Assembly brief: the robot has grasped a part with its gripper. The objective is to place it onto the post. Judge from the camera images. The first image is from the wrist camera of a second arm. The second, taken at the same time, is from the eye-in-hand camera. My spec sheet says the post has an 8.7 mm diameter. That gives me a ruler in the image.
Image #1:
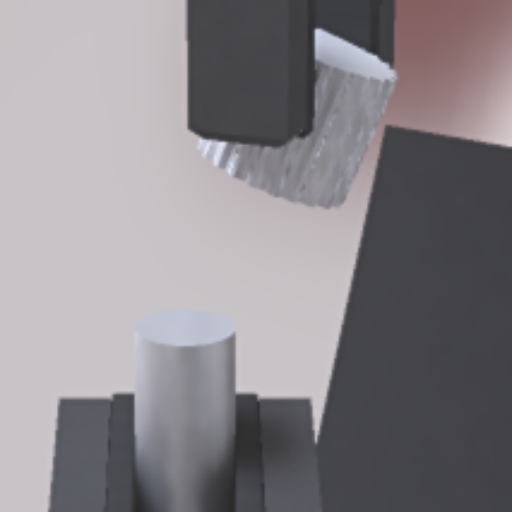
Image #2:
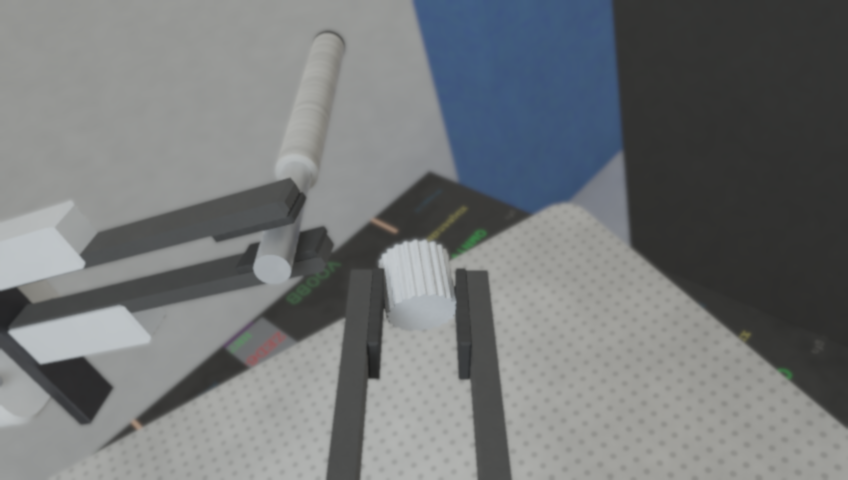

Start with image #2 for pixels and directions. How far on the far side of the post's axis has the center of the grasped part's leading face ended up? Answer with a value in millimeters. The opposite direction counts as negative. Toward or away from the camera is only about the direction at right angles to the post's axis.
-11.1

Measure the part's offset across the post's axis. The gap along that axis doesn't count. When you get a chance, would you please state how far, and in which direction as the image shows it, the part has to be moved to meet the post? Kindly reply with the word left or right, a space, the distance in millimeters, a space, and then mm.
left 31.8 mm

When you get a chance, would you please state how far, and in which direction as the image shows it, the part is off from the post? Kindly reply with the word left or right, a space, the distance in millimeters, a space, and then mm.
right 31.8 mm

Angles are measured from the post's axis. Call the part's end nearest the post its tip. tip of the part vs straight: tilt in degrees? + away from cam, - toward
-18°

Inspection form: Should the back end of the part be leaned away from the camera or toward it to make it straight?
The back end should be leaned 18° toward the camera.

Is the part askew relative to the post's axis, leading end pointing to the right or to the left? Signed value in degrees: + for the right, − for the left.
-11

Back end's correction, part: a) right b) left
b
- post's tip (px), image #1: [185, 327]
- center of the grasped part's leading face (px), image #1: [271, 172]
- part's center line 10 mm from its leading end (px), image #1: [309, 82]
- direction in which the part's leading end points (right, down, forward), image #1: [-0.36, 0.87, 0.33]
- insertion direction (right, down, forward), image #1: [0.00, 0.94, 0.34]
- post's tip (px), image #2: [272, 269]
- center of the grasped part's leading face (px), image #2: [413, 260]
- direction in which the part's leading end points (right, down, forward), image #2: [-0.14, -0.81, 0.57]
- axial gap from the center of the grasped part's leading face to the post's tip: 4.1 mm
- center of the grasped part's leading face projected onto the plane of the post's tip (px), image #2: [413, 249]
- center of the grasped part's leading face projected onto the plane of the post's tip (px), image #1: [270, 211]

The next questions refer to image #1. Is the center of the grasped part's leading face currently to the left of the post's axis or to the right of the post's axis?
right

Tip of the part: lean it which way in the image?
Right
